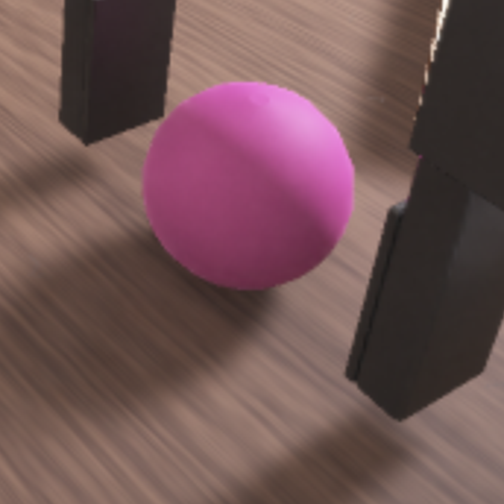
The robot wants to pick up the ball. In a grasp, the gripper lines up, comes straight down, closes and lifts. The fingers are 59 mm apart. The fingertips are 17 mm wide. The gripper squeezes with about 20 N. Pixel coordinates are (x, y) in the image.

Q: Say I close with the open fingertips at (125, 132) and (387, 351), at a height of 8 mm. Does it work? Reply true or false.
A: true
